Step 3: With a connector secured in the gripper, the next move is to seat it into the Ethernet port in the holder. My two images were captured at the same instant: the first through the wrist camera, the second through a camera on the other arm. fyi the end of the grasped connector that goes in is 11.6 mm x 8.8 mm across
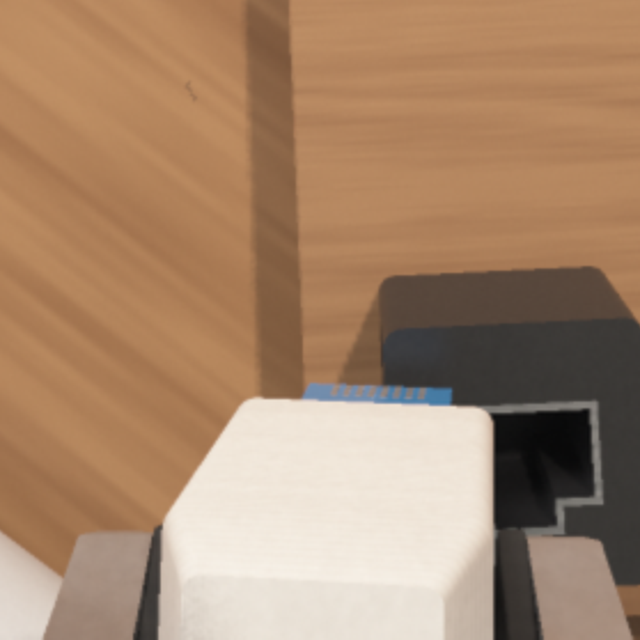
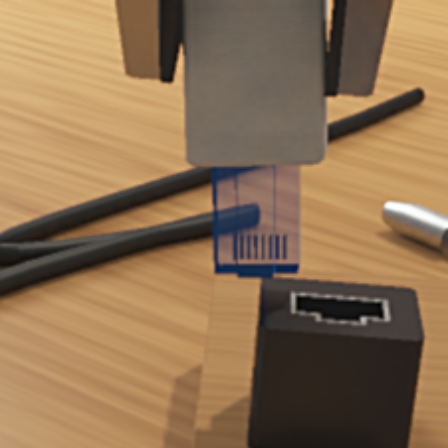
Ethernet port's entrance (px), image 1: [520, 456]
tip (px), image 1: [380, 428]
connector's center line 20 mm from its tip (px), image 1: [357, 507]
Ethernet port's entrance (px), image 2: [339, 307]
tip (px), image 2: [257, 269]
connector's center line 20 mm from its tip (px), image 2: [256, 120]
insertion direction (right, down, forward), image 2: [-0.05, 0.87, 0.49]
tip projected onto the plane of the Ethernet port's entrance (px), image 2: [255, 290]
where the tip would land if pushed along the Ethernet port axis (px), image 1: [379, 414]

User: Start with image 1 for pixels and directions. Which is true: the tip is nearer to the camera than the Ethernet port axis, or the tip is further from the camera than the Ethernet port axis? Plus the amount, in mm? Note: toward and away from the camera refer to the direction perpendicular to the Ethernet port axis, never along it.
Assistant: 5.6 mm nearer

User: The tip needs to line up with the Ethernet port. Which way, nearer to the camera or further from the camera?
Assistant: further

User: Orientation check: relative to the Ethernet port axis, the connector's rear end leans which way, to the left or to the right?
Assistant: left

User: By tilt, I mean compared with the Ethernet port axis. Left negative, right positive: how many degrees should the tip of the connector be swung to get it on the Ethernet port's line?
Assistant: -5°

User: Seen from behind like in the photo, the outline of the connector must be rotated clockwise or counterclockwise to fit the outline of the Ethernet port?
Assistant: counterclockwise

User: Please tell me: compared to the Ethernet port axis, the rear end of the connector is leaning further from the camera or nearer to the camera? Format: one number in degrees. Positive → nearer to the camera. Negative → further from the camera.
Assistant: 6

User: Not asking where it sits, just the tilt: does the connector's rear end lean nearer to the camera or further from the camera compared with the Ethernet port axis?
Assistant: nearer

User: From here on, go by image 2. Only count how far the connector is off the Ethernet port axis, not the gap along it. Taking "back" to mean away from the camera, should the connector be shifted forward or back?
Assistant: forward
